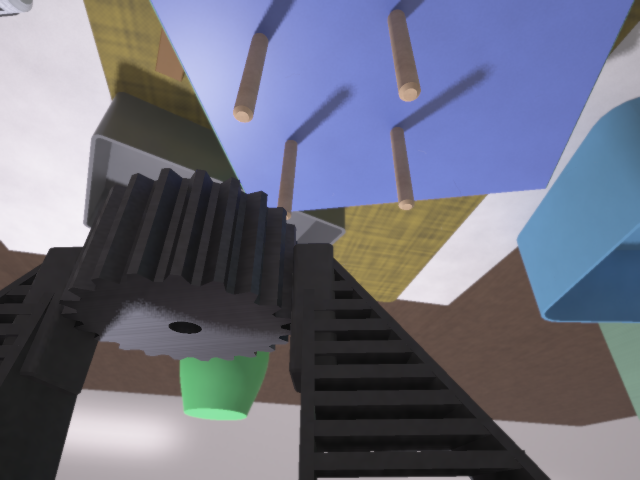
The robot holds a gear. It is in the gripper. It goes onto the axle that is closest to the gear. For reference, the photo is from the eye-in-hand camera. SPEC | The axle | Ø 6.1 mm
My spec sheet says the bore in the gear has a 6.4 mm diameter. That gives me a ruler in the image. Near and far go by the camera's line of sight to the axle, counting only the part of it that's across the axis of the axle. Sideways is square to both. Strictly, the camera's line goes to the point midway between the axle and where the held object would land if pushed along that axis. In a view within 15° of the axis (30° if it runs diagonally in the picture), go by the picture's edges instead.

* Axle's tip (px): [242, 116]
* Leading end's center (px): [204, 235]
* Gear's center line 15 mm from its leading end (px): [192, 294]
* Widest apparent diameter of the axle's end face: 13 px
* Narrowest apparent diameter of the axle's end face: 10 px
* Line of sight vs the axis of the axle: 39°
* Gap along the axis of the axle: 44 mm
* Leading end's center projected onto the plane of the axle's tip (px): [234, 117]
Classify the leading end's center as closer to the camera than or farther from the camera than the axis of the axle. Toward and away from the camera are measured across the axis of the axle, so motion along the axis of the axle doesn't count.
Farther
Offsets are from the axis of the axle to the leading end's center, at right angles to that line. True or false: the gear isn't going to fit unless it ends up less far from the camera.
True
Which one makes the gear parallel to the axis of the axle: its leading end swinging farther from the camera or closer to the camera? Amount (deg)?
1° closer
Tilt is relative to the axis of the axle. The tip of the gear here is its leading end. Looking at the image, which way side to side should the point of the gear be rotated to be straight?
Right
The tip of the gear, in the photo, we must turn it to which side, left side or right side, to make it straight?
right
